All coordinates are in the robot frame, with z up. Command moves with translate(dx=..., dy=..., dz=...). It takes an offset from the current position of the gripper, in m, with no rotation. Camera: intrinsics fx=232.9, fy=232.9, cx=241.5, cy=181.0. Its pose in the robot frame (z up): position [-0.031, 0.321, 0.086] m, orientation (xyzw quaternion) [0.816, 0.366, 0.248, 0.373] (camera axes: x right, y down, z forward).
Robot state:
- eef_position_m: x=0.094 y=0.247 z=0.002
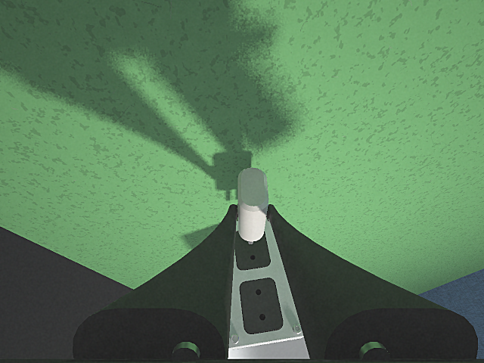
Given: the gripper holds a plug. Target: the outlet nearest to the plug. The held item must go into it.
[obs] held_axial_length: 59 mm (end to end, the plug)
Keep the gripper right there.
translate(dx=0.000, dy=0.000, dz=0.000)
